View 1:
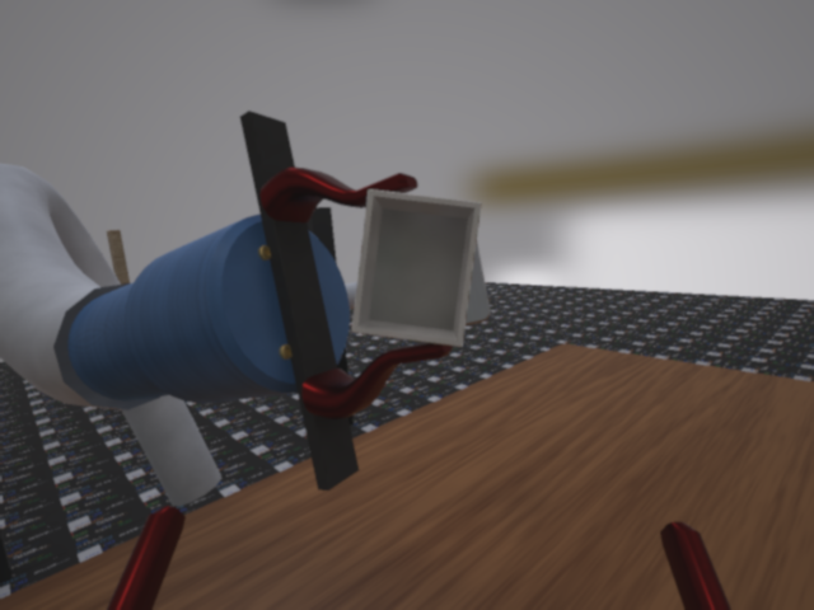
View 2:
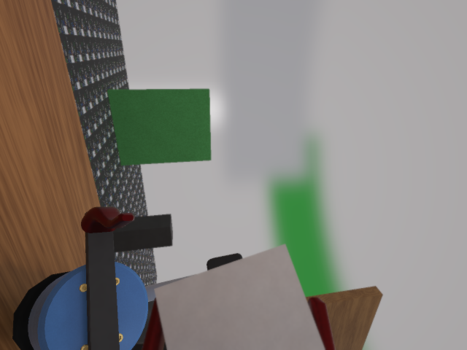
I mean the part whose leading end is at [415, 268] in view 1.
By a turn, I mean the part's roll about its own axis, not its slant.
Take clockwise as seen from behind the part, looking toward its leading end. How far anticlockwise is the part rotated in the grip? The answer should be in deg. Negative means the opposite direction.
19
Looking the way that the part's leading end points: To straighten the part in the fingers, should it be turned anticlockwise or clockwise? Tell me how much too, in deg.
Clockwise, 19°
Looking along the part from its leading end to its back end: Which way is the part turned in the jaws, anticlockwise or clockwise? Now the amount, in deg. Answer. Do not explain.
Clockwise, 19°
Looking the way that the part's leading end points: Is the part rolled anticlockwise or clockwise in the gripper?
Anticlockwise
